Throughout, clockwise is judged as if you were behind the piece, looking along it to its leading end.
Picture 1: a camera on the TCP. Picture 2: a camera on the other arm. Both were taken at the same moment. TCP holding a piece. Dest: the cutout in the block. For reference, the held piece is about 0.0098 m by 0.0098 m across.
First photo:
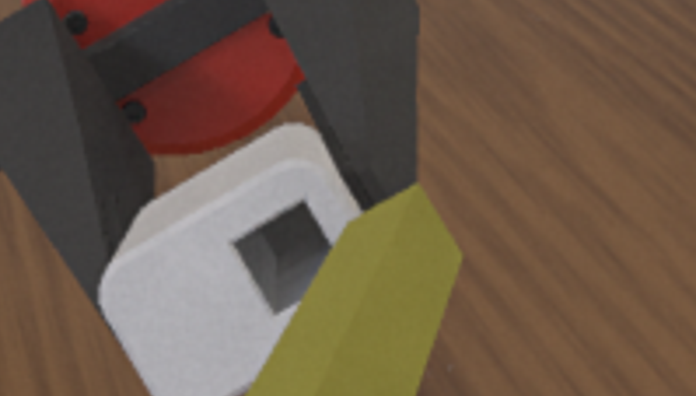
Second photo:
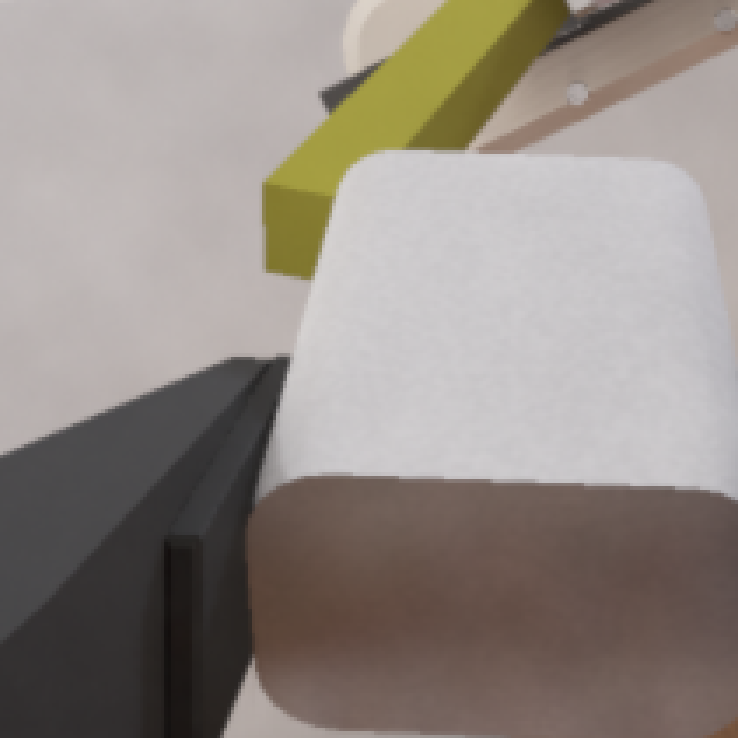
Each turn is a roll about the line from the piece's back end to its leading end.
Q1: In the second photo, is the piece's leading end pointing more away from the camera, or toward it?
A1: Toward
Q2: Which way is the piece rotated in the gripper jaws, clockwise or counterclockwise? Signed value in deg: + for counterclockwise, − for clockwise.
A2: 32
